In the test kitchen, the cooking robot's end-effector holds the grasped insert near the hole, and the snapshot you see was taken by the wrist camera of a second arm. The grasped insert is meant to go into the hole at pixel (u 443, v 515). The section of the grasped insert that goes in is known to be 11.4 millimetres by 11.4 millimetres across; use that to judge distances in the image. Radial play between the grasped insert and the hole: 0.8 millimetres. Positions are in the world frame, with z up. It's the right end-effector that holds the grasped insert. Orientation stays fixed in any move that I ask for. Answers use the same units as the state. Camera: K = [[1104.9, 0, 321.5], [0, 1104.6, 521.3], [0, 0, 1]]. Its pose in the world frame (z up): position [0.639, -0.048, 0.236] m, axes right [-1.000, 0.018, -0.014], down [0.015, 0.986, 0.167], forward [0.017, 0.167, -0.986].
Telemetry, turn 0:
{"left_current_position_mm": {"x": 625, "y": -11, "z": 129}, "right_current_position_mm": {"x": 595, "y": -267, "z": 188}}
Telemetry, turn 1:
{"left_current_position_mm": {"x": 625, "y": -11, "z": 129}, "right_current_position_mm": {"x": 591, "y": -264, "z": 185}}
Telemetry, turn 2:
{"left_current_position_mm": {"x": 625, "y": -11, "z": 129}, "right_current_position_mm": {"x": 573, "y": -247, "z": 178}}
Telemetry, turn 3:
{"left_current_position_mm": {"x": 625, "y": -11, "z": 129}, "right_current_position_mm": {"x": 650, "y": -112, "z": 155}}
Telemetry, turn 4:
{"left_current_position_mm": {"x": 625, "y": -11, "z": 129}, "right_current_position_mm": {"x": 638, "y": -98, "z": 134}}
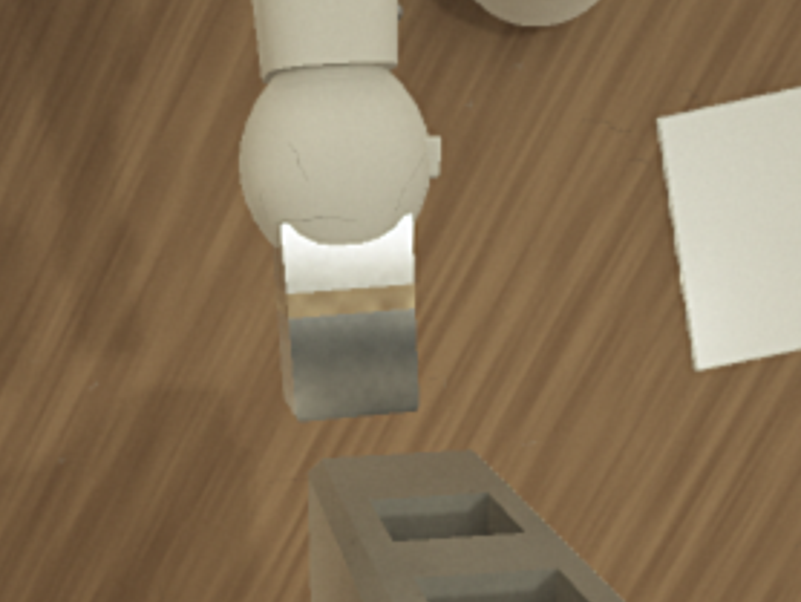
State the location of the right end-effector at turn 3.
{"x": 650, "y": -112, "z": 155}
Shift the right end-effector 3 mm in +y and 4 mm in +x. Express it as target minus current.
{"x": 4, "y": 3, "z": 0}
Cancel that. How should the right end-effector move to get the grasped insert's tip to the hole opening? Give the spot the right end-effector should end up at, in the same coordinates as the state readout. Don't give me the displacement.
{"x": 629, "y": -87, "z": 130}
